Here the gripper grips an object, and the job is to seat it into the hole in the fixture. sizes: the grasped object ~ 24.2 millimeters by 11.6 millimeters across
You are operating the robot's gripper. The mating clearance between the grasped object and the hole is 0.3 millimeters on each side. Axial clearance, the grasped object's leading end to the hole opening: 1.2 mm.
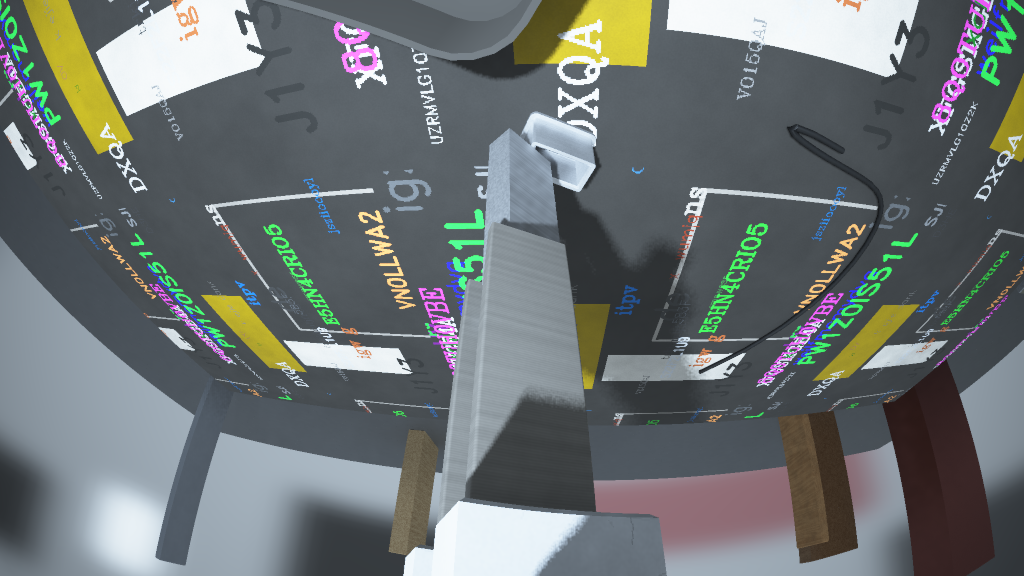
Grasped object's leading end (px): [520, 153]
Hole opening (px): [557, 167]
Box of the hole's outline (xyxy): [525, 147, 589, 187]
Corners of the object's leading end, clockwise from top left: [489, 144], [509, 127], [550, 162], [530, 177]
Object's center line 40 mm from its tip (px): [522, 218]
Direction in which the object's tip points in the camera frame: [-0.01, -0.80, 0.60]
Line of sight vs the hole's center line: 35 degrees
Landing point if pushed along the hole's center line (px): [520, 151]
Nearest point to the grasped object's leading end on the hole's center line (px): [557, 169]
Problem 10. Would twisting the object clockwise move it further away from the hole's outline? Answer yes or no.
Yes
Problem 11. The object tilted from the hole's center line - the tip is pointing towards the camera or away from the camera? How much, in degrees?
Towards, 1 degree
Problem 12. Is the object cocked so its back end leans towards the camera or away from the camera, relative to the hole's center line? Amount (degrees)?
Away, 1 degree
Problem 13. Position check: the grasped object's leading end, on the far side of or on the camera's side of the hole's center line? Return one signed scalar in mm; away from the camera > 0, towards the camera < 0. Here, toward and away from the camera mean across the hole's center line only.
-7.4
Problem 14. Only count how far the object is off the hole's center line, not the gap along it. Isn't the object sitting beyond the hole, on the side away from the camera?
No
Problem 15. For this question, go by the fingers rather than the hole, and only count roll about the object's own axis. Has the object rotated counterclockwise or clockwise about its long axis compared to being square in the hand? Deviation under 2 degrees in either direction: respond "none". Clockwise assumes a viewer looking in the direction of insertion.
Clockwise
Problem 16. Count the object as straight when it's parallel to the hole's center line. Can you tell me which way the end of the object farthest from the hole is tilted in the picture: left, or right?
Right
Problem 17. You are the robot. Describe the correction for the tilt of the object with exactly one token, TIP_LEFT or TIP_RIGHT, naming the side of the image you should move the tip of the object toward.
TIP_RIGHT
